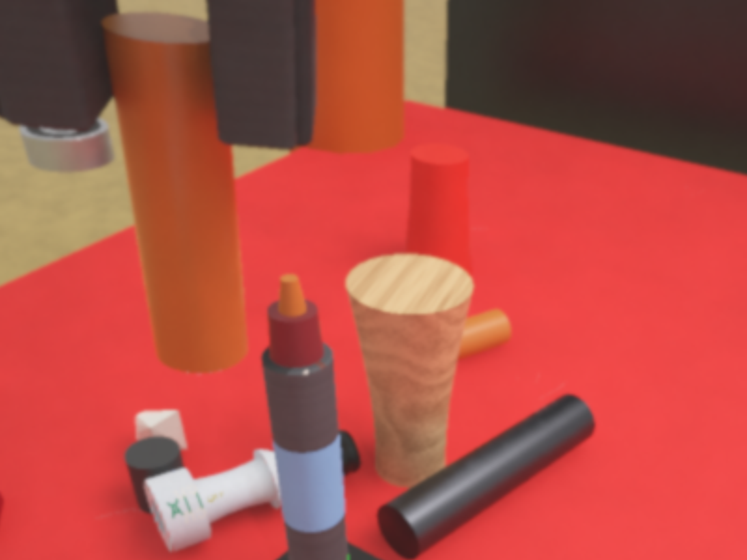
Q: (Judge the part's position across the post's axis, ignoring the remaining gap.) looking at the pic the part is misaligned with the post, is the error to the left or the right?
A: to the left

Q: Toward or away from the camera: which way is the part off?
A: Toward the camera

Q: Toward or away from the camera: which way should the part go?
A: Away from the camera

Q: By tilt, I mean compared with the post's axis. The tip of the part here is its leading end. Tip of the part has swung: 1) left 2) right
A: 1

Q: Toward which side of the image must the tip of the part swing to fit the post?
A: Right

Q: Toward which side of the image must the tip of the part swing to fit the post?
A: Right
